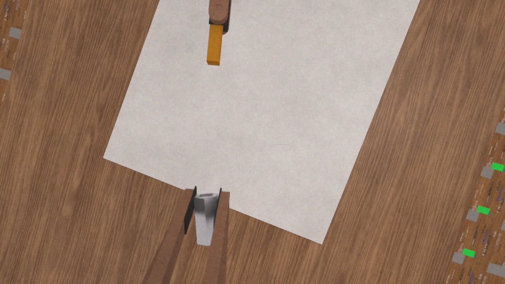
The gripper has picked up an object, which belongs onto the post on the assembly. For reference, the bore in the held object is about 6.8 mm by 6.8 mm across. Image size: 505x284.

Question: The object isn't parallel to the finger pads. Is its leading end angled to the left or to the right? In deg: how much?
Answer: 9° left
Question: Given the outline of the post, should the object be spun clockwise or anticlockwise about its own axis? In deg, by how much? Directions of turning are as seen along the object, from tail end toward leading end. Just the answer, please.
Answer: 0°
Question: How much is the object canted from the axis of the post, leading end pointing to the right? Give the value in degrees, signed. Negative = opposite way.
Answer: -9
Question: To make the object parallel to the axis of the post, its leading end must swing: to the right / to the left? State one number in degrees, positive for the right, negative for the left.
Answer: 9
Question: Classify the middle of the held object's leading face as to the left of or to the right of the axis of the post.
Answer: Right
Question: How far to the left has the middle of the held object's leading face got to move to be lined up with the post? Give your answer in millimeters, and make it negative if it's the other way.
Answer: 2.6
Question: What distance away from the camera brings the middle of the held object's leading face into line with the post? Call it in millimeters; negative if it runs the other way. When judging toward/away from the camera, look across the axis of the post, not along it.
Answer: 1.5
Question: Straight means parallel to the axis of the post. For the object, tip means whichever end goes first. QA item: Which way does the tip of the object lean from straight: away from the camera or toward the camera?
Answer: The tip leans 5° toward the camera.
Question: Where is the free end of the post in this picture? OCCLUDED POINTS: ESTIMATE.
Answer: [213, 63]
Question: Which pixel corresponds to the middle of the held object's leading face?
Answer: [206, 195]
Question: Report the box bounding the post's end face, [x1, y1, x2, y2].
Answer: [206, 60, 219, 65]
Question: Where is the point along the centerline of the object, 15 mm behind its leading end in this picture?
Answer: [208, 224]
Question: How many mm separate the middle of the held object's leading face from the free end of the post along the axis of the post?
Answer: 68.8 mm
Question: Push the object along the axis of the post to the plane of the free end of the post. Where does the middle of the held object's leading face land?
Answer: [218, 62]
